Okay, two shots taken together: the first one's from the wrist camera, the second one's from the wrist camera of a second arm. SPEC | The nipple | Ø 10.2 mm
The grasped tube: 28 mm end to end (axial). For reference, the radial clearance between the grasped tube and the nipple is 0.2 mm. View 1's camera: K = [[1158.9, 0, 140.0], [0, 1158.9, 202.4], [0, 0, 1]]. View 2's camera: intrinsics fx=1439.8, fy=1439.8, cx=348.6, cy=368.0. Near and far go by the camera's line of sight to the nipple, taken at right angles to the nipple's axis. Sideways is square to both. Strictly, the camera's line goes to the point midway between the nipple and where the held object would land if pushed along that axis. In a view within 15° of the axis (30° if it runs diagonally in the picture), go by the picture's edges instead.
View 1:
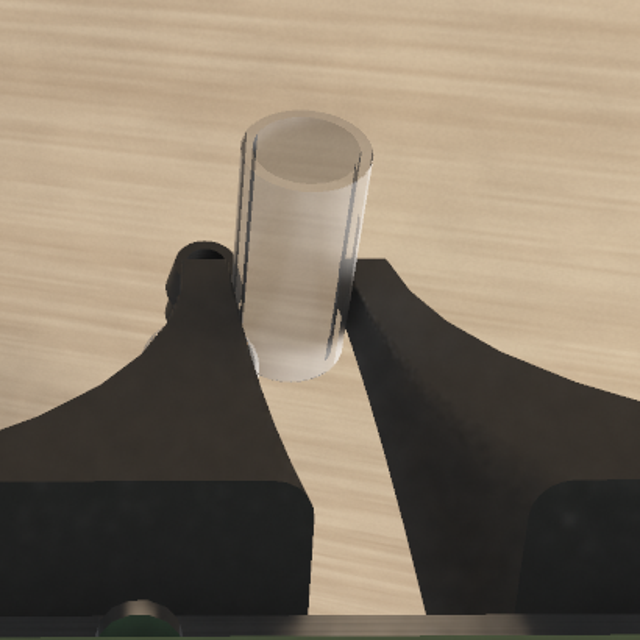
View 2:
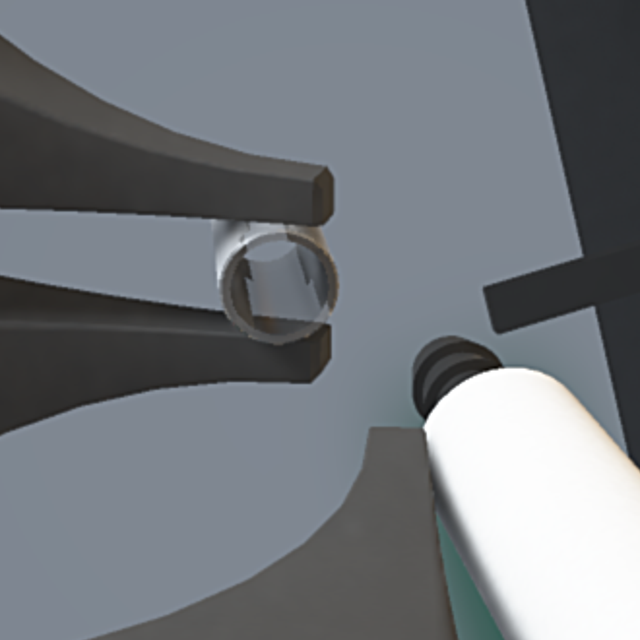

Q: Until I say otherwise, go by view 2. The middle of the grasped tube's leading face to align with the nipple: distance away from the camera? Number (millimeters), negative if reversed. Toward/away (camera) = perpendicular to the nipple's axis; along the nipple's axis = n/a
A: +16
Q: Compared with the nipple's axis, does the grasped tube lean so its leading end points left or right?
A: left
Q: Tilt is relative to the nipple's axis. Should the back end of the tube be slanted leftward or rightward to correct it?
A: It should be slanted leftward.
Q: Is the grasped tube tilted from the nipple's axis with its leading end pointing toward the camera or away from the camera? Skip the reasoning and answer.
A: toward
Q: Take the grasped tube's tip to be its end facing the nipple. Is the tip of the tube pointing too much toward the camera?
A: Yes
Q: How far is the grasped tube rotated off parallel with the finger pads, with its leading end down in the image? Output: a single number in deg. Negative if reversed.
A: -1
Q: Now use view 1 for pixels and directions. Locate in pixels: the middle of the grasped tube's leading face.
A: (285, 339)
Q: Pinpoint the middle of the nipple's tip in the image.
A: (205, 263)
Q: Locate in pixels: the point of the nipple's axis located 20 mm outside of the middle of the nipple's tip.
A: (212, 147)
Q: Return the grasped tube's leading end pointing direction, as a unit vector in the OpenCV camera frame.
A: [0.00, 0.75, 0.66]
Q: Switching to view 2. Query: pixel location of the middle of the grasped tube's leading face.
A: (279, 288)
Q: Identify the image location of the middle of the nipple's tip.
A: (447, 370)
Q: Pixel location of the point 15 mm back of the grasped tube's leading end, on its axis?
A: (269, 249)
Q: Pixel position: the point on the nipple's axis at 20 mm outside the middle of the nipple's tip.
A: (406, 310)
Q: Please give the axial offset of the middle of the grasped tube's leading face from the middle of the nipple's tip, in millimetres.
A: 6
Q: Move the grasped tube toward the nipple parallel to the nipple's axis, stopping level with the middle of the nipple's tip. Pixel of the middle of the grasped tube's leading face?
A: (288, 307)
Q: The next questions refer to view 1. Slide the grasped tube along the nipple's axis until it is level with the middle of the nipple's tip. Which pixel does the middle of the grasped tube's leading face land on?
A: (280, 373)
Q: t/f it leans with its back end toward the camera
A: false
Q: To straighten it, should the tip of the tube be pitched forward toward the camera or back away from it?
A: The tip should be pitched back away from the camera.
